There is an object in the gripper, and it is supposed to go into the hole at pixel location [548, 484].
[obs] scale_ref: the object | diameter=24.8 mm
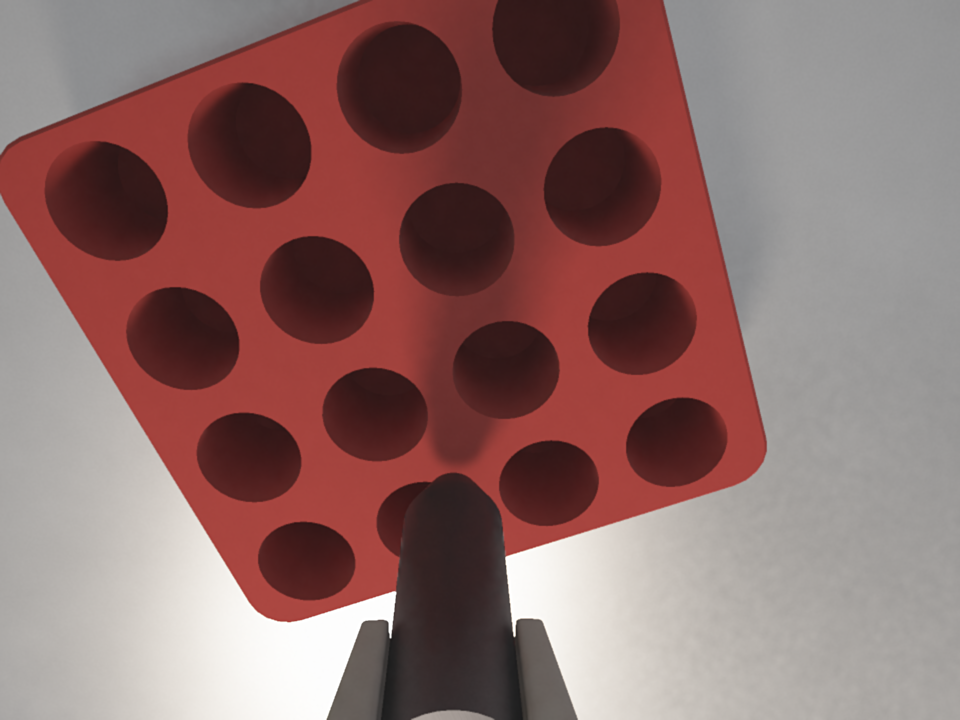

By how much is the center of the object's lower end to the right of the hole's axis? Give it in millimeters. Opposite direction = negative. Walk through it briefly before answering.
Tip at x=453, y=495, hole at x=548, y=484
Gap along the axis ≈ 9.4 mm
Pushed straight in, it lands at x=453, y=476
Its miss has a component of 94.4 px to the left
Scale that way ≈ 3.55 px/mm
Offset = 94.4 / 3.55 = 26.6 mm
Answer: -26.6

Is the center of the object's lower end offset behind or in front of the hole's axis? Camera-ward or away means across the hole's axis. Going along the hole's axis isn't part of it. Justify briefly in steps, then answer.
Tip at x=453, y=495, hole at x=548, y=484
Gap along the axis ≈ 9.4 mm
Pushed straight in, it lands at x=453, y=476
Its miss has a component of 17.9 px toward the viewer
Scale that way ≈ 3.04 px/mm
Offset = 17.9 / 3.04 = 5.9 mm
Answer: In front

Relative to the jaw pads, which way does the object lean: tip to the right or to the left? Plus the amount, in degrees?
0°

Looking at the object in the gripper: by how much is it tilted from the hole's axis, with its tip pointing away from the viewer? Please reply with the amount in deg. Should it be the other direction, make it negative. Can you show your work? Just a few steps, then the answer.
If it were straight, the object would be seen about 33° from end-on
It's seen about 31° from end-on
Its tail end leans 33 - 31 = 2° toward the viewer, so its tip points away from the viewer
Answer: +2

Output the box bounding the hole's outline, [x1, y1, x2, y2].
[498, 440, 598, 526]

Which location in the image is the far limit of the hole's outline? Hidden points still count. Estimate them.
x=552, y=525

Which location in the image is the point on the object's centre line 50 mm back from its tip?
x=452, y=621

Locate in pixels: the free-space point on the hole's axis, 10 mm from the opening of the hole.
x=553, y=504

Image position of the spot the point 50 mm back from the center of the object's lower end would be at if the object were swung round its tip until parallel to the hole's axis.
x=453, y=628
